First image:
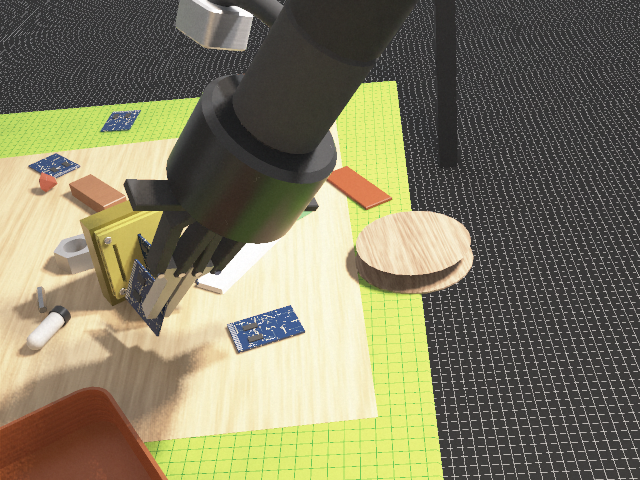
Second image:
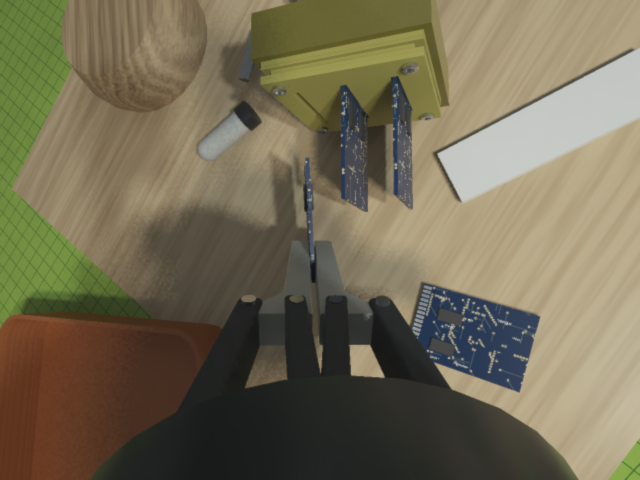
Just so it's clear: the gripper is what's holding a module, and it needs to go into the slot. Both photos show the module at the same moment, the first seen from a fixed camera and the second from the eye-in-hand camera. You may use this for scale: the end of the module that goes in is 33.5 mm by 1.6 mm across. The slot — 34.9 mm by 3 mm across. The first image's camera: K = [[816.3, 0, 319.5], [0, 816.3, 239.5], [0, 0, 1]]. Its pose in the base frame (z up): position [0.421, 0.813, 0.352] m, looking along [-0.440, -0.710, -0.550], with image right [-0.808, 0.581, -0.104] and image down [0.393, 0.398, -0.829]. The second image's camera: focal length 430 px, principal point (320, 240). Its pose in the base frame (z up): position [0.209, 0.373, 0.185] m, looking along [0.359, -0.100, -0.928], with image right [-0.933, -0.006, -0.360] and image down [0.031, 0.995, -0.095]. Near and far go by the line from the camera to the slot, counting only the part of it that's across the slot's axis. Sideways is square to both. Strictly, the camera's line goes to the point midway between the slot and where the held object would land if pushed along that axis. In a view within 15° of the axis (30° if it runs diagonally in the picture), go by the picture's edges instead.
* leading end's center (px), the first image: (130, 278)
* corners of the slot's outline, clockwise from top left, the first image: (112, 245), (116, 243), (127, 281), (123, 283)
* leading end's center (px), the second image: (306, 163)
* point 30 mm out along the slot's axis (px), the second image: (311, 176)
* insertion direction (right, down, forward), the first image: [-0.58, -0.40, 0.71]
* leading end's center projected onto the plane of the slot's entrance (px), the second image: (306, 109)
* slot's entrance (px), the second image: (311, 109)
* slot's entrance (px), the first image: (119, 263)
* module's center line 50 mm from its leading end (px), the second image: (312, 278)
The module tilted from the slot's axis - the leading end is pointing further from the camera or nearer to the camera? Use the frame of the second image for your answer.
nearer
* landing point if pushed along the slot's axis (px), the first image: (117, 264)
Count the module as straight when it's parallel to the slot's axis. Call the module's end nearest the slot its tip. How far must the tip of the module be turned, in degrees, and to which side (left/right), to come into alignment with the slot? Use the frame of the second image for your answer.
4 degrees, right
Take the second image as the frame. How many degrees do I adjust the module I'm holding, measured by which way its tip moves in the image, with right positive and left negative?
4°
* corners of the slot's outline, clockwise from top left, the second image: (291, 93), (298, 92), (328, 122), (322, 123)
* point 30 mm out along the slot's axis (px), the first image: (136, 280)
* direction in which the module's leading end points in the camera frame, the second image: [-0.05, -1.00, -0.02]
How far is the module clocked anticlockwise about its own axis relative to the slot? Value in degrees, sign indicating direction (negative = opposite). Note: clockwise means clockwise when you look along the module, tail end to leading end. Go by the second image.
-24
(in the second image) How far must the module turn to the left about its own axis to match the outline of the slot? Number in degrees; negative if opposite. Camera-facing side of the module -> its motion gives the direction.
24
